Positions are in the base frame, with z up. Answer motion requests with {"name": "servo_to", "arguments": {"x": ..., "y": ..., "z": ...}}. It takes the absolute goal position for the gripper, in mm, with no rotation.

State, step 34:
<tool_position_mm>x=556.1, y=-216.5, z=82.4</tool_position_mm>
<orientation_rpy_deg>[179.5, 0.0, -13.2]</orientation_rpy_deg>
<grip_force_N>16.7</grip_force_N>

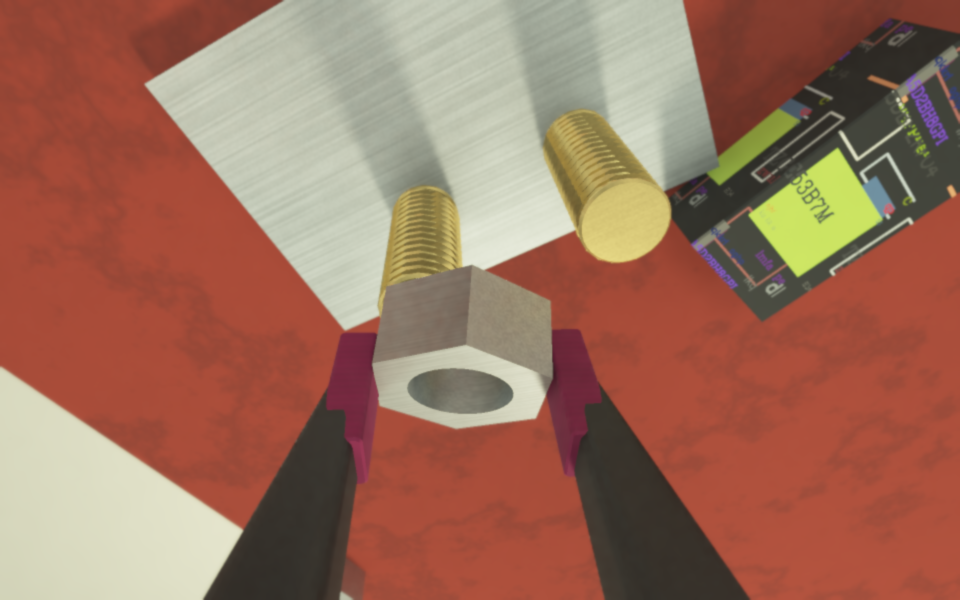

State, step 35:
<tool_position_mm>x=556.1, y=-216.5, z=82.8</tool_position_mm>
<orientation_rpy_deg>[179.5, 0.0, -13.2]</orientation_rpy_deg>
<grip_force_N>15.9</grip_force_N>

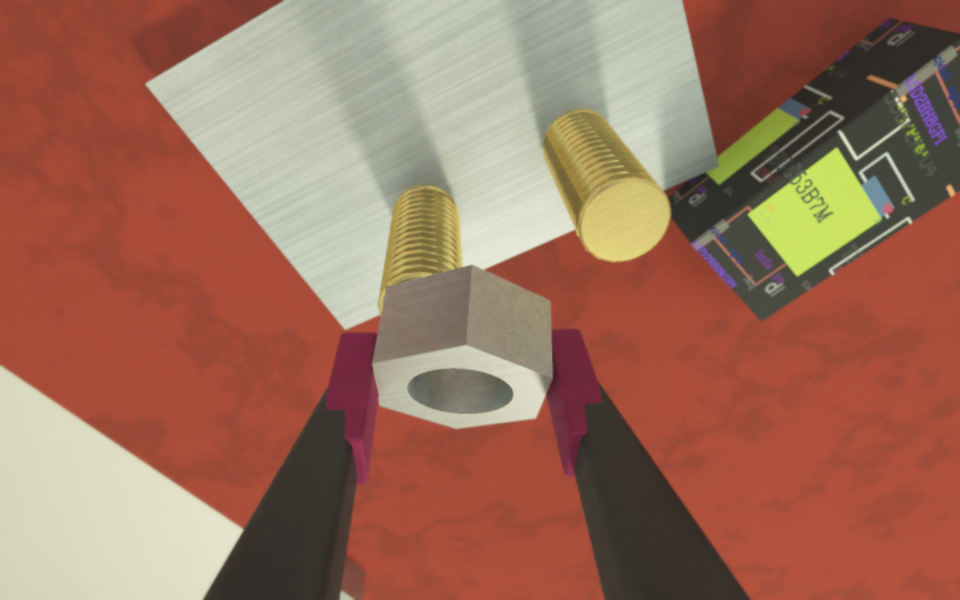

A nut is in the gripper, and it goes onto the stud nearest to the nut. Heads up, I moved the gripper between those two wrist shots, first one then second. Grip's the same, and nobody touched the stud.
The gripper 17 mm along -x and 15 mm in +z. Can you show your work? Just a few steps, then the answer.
Now at x=556.1, y=-216.5, z=82.8
Move by x=-17.0, y=0.0, z=15.0
x: 556.1 - 17.0 = 539.1
y: -216.5 + 0.0 = -216.5
z: 82.8 + 15.0 = 97.8
Answer: {"name": "servo_to", "arguments": {"x": 539.1, "y": -216.5, "z": 97.8}}
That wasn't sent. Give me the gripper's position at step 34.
x=556.1, y=-216.5, z=82.4
